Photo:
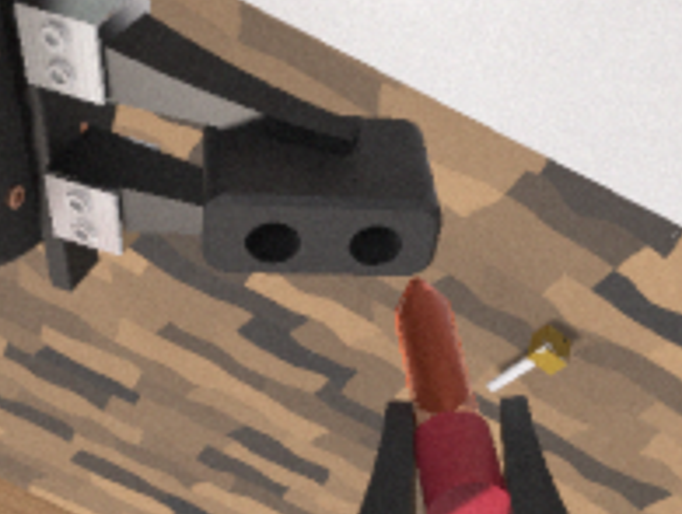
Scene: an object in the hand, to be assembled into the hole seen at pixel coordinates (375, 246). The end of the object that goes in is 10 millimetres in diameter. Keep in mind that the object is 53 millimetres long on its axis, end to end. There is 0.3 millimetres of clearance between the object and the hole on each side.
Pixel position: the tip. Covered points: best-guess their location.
(415, 281)
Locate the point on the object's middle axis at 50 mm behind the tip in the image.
(464, 494)
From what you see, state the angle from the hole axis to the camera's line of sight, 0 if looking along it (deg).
43°
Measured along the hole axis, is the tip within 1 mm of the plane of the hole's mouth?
No
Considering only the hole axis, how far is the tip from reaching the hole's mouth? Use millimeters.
17.0 mm
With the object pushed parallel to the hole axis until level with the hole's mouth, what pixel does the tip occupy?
(403, 219)
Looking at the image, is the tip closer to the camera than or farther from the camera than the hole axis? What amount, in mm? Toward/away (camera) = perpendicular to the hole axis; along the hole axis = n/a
Closer, 5.5 mm
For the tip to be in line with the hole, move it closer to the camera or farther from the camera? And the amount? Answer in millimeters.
Farther, 5.5 mm
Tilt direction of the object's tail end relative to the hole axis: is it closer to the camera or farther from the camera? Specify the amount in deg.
Closer, 7°
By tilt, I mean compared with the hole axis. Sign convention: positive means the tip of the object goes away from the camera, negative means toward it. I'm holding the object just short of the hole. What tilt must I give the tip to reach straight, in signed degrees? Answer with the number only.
-7
